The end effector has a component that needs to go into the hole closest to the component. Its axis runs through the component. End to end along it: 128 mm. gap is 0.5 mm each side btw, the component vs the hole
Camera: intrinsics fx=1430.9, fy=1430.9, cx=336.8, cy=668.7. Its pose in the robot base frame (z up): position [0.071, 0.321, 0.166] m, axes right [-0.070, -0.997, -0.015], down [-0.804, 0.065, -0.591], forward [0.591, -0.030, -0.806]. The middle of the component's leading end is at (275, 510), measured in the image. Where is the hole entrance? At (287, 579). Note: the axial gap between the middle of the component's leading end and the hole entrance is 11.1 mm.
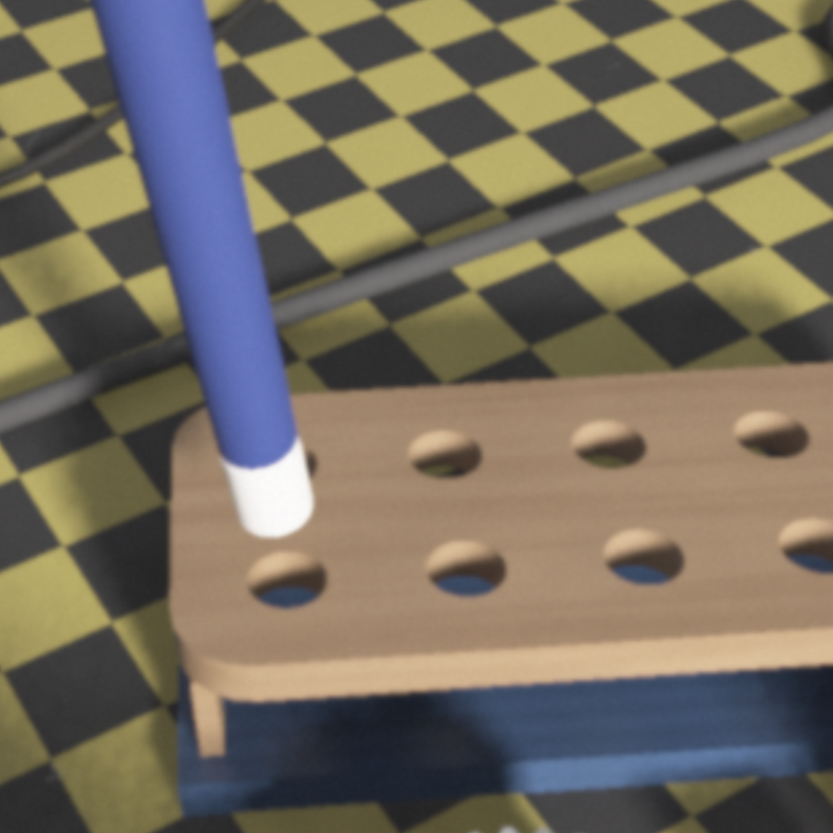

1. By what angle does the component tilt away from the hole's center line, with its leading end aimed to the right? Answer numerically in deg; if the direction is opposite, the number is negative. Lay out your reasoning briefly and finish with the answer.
Leading end at (275, 510)
50 mm back along its center line: (190, 173)
If it were straight, that would be at (247, 121)
The difference has a component of 58.9 px to the left
At about 10.47 px/mm, that's 58.9 / 10.47 = 5.6 mm
Its tail end leans asin(5.6 / 50) = 6° that way, so its leading end points to the right
Final answer: 6
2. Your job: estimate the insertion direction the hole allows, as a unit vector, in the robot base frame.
[-0.11, 0.00, -0.99]
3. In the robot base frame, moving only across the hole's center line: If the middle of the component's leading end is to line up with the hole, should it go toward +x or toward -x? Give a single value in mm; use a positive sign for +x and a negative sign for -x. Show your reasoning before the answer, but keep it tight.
Move to the right ≈ 0.9 mm, along [0.00, -1.00, 0.00]
Move further from the camera ≈ -0.9 mm, along [0.99, 0.00, -0.11]
x: 0.9 × 0.0 + -0.9 × 0.99 = -0.9 mm
Final answer: -0.9
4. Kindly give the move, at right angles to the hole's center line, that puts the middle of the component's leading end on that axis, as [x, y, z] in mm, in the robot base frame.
[-0.9, -0.9, 0.1]
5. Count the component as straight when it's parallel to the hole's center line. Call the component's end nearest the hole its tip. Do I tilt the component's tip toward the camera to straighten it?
Yes.
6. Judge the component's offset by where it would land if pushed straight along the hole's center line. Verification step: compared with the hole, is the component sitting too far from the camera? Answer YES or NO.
YES
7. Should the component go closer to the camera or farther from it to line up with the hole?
Closer
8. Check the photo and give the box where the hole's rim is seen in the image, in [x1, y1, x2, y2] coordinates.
[247, 552, 328, 608]
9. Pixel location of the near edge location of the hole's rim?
(289, 608)
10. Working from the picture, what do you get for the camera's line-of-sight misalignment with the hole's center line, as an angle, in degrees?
46
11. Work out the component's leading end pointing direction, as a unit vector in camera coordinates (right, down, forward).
[0.12, 0.54, 0.83]
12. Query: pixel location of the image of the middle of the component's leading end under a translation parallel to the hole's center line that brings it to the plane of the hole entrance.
(279, 575)
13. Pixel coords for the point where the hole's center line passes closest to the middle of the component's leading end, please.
(283, 514)
